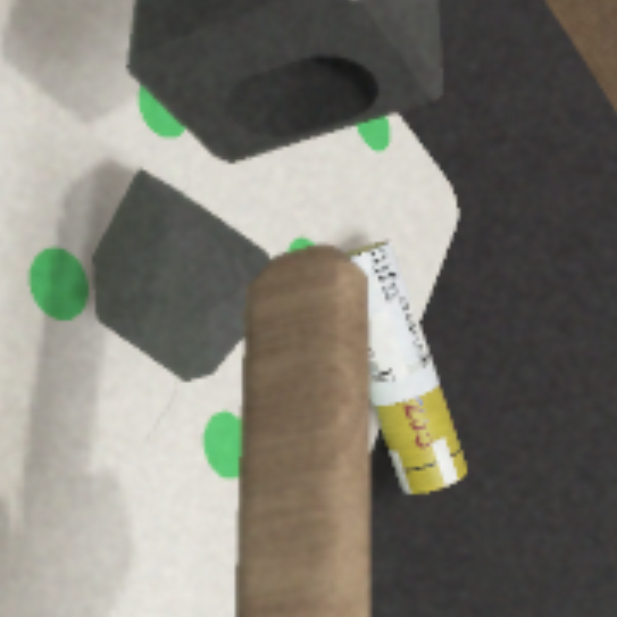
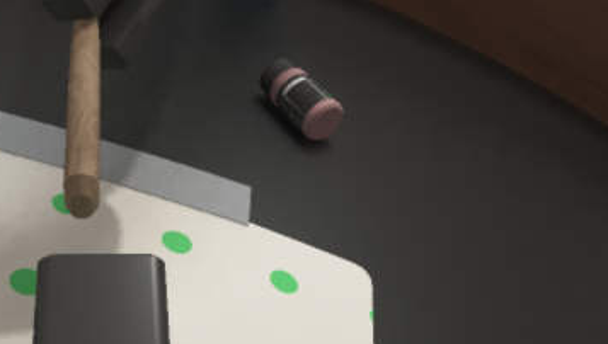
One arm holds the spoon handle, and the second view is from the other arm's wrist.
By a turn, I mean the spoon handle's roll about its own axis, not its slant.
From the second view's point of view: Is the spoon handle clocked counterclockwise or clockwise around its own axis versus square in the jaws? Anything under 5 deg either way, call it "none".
clockwise
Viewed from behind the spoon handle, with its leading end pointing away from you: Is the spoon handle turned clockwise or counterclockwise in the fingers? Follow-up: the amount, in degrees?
counterclockwise, 28 deg
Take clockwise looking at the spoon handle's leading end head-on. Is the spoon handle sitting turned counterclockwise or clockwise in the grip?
clockwise
